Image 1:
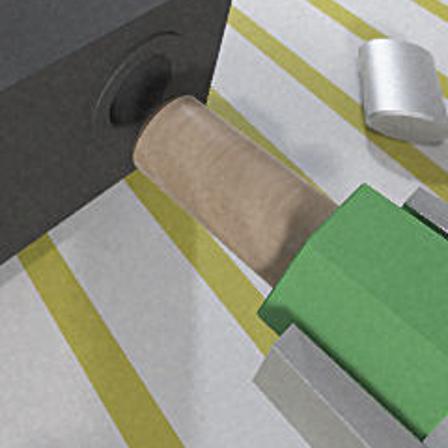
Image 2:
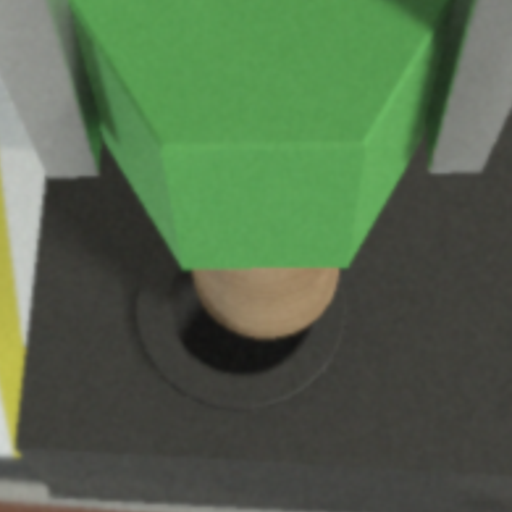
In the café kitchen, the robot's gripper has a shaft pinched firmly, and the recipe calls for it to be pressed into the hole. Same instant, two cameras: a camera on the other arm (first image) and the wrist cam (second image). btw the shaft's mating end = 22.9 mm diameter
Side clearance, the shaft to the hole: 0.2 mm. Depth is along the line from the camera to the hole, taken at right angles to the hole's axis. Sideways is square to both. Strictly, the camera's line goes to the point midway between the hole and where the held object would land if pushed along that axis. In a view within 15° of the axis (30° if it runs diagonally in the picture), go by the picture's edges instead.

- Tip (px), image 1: (160, 128)
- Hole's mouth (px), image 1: (143, 92)
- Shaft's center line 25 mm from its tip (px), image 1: (238, 191)
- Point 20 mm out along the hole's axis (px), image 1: (200, 137)
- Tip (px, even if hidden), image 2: (265, 273)
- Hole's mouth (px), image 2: (240, 306)
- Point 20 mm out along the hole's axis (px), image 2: (237, 260)
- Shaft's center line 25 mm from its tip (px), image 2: (264, 208)
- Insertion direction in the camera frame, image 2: [0.00, 0.26, 0.97]
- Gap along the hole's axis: 1.07 cm
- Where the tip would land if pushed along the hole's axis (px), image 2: (266, 296)
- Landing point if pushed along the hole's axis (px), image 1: (131, 104)

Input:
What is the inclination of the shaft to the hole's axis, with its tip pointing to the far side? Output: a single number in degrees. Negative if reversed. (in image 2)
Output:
1

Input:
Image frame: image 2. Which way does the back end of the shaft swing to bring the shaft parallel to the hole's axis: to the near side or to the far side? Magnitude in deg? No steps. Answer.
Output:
1° to the far side

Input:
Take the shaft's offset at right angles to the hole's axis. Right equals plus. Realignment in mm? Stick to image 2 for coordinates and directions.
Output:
-4.3 mm

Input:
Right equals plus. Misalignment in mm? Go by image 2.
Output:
4.3 mm

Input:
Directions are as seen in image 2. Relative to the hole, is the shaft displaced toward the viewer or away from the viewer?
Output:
Away from the viewer

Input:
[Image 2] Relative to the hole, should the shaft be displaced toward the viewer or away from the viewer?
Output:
Toward the viewer
